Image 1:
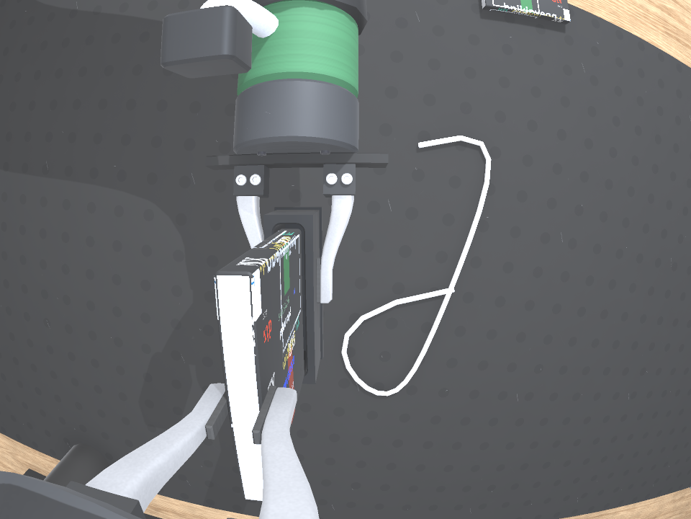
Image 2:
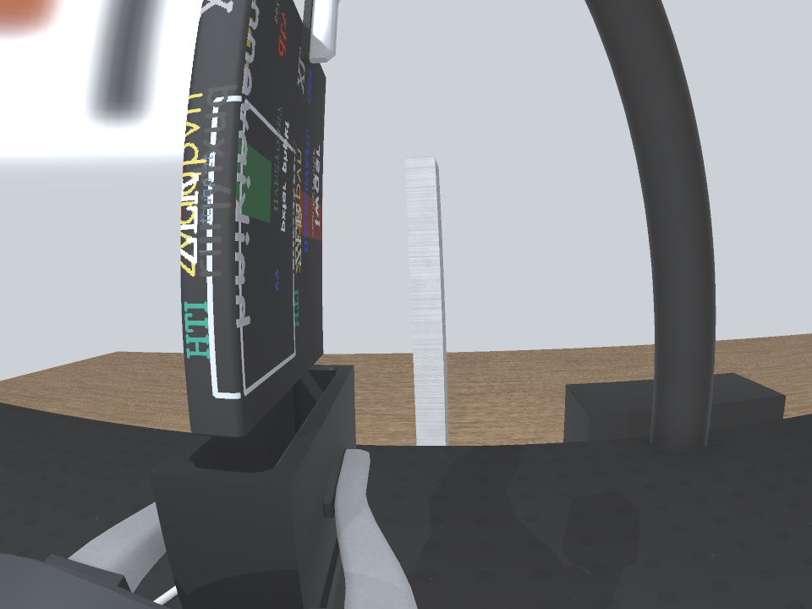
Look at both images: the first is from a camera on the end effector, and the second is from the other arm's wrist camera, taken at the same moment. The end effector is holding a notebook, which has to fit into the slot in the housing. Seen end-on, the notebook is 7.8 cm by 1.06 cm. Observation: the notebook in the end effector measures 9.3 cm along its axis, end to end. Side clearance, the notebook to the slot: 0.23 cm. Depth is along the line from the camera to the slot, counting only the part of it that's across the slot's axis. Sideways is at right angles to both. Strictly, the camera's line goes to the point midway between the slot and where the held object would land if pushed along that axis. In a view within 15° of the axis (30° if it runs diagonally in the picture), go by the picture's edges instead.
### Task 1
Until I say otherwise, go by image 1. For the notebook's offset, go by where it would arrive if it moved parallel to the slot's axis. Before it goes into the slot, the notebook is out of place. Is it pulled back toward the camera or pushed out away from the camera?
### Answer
Pulled back

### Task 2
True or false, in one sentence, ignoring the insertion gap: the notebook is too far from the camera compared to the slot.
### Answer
False, it is not too far from the camera.

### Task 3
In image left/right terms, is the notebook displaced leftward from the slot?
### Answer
No

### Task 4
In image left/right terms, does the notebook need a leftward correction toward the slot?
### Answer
Yes

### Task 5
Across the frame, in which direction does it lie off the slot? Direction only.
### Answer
right
